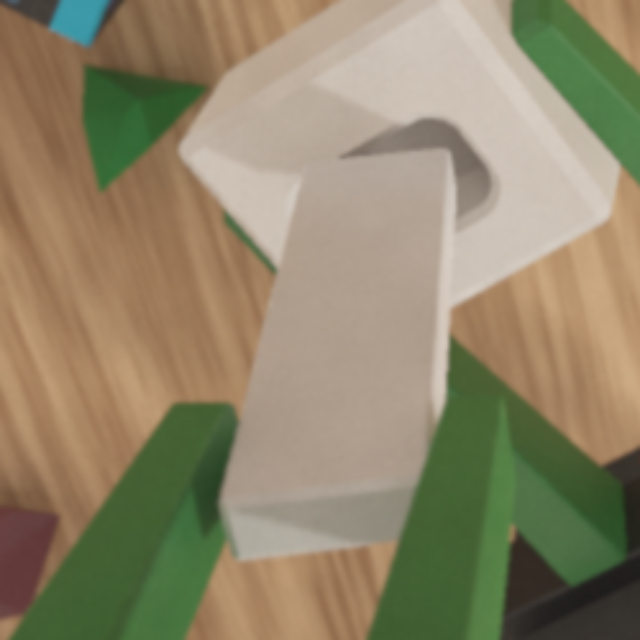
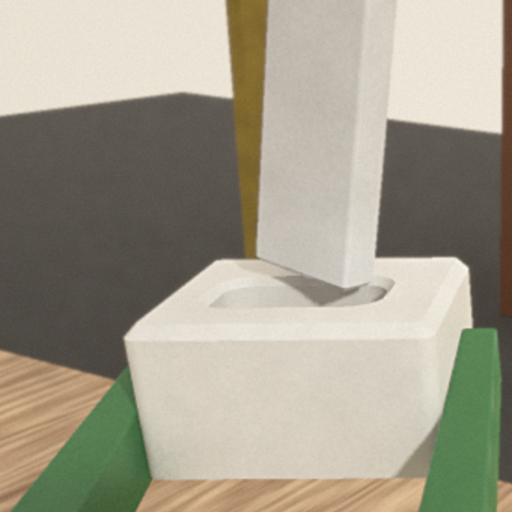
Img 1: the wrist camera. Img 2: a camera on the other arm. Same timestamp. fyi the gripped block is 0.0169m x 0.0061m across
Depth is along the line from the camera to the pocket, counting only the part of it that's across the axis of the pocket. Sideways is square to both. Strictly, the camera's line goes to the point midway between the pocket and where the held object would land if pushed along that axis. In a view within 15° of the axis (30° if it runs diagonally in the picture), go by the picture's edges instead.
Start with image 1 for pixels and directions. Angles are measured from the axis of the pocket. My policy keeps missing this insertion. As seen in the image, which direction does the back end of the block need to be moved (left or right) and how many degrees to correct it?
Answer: Left, 5 degrees
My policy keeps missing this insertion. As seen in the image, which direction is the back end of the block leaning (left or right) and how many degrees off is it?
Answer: Right, 5 degrees
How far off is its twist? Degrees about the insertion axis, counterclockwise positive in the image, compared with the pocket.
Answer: -28
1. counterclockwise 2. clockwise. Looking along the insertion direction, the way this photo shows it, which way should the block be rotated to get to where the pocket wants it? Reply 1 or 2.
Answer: 1
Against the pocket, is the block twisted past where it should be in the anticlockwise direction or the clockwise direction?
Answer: clockwise
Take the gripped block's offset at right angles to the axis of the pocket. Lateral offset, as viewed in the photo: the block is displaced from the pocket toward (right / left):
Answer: Left
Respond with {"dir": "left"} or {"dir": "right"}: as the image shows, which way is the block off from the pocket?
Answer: {"dir": "left"}
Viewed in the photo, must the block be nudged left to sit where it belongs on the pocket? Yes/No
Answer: No
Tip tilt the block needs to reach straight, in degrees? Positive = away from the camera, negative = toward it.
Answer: -9°
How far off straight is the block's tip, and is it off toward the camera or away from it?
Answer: 9°, away from the camera
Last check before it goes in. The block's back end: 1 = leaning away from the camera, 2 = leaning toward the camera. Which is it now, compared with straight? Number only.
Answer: 2
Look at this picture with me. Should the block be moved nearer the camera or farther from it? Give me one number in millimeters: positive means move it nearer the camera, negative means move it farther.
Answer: -3 mm
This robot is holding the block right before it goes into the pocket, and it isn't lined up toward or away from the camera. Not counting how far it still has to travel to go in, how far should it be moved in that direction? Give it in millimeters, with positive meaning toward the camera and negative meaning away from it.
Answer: -3 mm
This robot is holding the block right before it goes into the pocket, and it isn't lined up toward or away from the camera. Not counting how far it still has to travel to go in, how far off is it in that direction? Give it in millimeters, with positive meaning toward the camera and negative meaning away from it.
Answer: +3 mm
